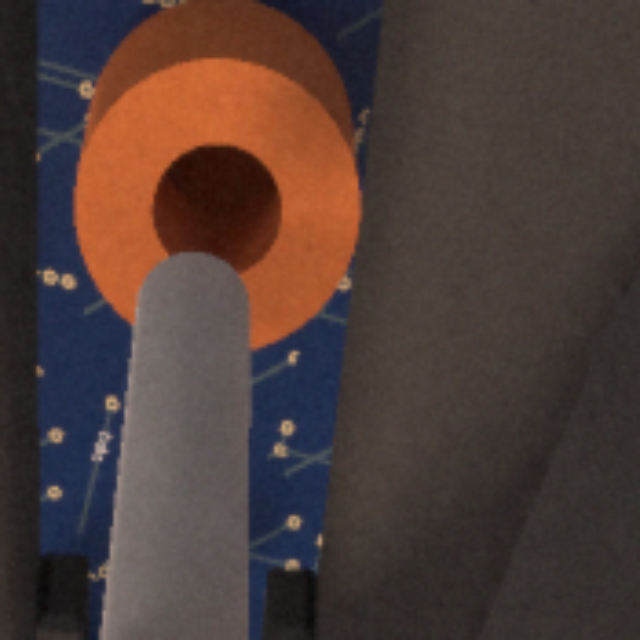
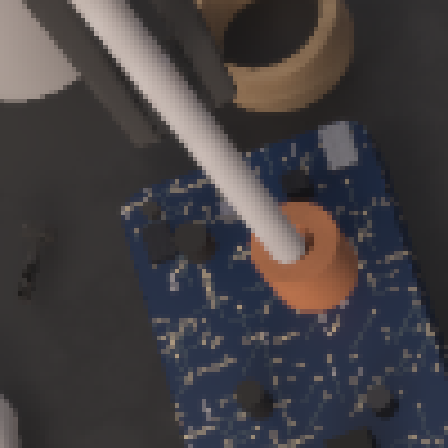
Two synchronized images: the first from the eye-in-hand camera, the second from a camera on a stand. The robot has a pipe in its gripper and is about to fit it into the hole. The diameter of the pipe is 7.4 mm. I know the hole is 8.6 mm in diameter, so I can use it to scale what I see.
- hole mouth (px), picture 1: (217,211)
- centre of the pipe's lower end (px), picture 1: (193,309)
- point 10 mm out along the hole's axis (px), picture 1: (215,260)
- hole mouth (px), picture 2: (293,242)
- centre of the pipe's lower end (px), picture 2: (287,247)
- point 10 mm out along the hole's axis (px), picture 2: (279,223)
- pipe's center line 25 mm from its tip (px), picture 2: (249,197)
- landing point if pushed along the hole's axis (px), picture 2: (297,260)
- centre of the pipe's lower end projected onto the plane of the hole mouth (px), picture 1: (195,274)
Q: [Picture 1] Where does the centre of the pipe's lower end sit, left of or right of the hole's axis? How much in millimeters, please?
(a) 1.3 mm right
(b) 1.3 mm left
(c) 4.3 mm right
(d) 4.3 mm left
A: b
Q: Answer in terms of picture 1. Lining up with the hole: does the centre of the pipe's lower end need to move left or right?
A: right
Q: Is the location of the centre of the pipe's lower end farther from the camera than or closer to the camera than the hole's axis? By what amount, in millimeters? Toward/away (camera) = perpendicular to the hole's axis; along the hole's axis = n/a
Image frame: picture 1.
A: 4.2 mm farther
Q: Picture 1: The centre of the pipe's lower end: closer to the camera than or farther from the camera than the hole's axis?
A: farther
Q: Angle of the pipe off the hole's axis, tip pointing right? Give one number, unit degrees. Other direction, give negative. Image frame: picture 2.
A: 0
